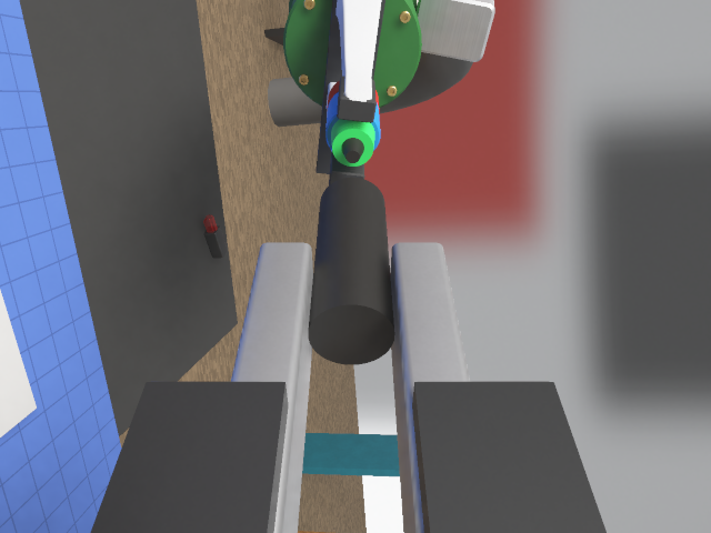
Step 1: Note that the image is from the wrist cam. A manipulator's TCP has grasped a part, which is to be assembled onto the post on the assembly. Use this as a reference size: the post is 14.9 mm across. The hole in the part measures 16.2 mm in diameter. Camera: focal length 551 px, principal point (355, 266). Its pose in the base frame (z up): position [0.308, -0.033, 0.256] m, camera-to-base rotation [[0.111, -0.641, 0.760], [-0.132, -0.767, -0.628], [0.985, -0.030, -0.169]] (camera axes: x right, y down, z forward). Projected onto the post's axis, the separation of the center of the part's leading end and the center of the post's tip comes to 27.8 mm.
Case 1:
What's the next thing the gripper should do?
It's lined up and straight, so slide it straight on.
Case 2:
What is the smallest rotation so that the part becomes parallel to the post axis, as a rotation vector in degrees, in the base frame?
[0, 0, 0]
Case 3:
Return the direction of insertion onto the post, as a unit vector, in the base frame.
[0.99, 0.00, -0.11]
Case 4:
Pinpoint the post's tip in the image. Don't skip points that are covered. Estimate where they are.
(352, 157)
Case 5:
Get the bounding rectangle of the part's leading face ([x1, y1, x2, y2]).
[320, 176, 384, 231]
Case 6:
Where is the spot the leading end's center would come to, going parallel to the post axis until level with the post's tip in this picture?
(352, 157)
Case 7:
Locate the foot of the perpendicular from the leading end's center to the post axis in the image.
(352, 205)
